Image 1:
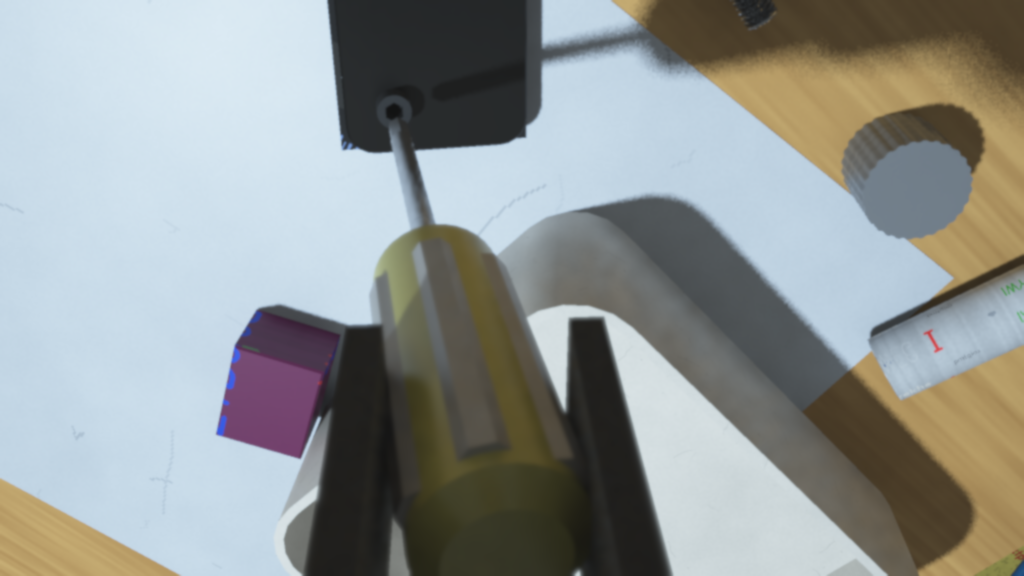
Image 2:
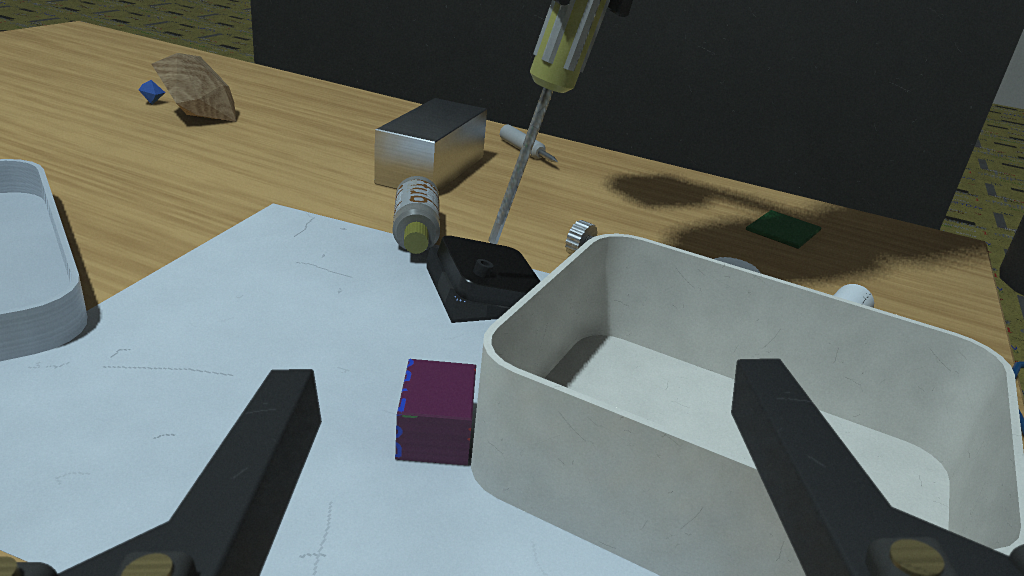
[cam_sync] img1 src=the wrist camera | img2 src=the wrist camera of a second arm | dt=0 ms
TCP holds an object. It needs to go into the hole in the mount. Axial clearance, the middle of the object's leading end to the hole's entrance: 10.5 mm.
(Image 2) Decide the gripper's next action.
It's lined up and straight, so guide it straight in.
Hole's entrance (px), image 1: (394, 112)
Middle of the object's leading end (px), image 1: (397, 126)
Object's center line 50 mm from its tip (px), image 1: (420, 217)
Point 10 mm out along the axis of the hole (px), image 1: (397, 126)
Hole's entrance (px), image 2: (485, 263)
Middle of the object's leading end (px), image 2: (492, 242)
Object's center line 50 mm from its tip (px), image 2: (530, 137)
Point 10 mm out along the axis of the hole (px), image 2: (492, 243)
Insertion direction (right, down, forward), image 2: [-0.33, 0.86, 0.40]
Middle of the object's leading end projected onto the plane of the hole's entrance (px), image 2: (484, 263)
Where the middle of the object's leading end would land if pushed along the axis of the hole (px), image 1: (394, 112)
